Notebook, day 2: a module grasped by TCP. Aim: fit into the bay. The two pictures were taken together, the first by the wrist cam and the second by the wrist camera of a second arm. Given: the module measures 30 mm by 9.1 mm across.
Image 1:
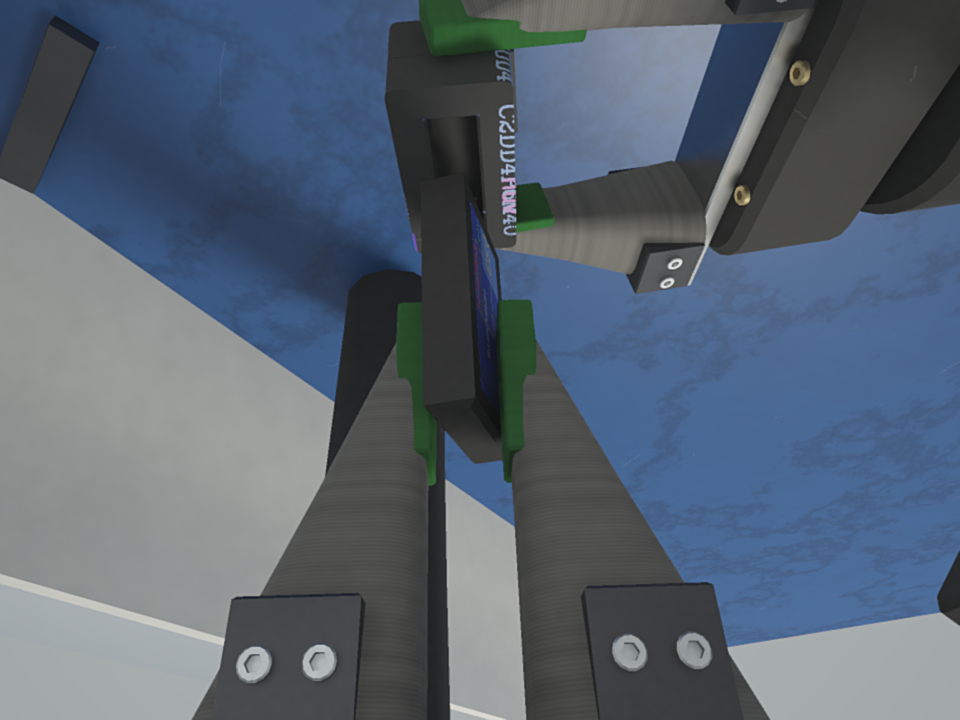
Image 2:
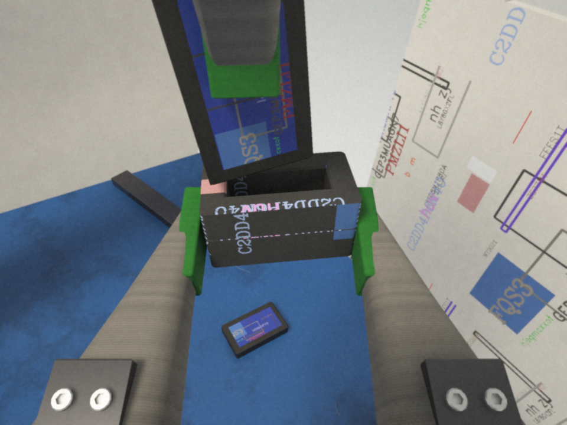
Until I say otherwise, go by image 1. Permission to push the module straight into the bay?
No. Tilt the module's back end 5° toward the viewer, pivoting on its tip. Roll it 12° clockwise, as seen from its back end. Move the module 0.8 mm to the left and 5.3 mm toward the viewer. Then guide it straight in.
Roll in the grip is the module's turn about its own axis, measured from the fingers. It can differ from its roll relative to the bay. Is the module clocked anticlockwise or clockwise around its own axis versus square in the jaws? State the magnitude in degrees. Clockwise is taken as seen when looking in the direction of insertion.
15° anticlockwise
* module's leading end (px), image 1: [462, 219]
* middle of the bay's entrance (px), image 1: [458, 179]
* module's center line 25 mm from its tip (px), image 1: [467, 315]
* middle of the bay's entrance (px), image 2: [277, 180]
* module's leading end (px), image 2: [259, 164]
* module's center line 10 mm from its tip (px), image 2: [253, 135]
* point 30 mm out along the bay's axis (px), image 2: [275, 87]
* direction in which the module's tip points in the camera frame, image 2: [0.11, 0.69, 0.71]
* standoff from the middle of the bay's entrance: 6.9 mm
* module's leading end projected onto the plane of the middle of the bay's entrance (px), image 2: [260, 182]
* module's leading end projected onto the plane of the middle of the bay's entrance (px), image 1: [462, 197]
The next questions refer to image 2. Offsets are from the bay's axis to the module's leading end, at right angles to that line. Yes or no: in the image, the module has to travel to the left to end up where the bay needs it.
No
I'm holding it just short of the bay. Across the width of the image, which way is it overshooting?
To the left.
